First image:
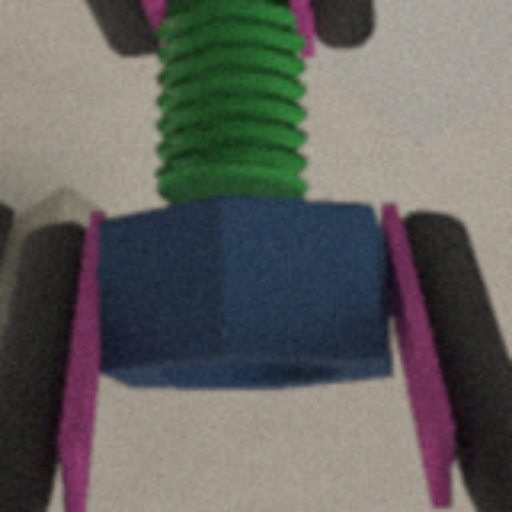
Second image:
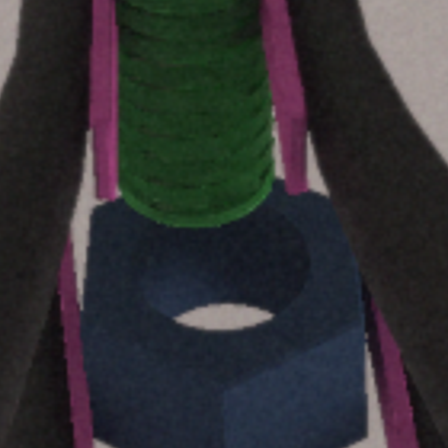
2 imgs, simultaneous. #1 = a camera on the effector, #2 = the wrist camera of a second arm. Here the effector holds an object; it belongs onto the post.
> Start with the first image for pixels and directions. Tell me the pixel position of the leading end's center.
(245, 226)
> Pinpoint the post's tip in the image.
(231, 195)
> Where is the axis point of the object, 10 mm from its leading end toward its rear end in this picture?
(250, 371)
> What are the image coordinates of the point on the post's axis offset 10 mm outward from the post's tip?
(232, 331)
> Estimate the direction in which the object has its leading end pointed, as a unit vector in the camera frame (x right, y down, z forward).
[-0.02, -0.91, 0.41]
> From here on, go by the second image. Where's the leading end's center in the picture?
(220, 259)
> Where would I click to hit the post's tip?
(194, 175)
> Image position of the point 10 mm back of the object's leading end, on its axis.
(227, 369)
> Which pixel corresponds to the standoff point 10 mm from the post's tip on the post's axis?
(199, 288)
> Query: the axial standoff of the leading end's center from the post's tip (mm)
3.4
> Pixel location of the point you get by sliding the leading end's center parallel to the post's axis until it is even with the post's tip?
(218, 218)
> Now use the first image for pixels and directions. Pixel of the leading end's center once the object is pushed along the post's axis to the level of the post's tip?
(245, 179)
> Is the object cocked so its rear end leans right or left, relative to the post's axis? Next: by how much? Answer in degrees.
1° right
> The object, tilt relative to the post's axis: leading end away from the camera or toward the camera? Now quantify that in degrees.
2° toward
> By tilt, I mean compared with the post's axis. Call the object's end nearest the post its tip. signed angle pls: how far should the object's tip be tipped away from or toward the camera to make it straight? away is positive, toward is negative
+2°
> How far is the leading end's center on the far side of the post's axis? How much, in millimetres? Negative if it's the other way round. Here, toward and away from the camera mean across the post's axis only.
-4.7
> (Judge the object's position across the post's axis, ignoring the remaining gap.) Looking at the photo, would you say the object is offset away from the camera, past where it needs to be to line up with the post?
No
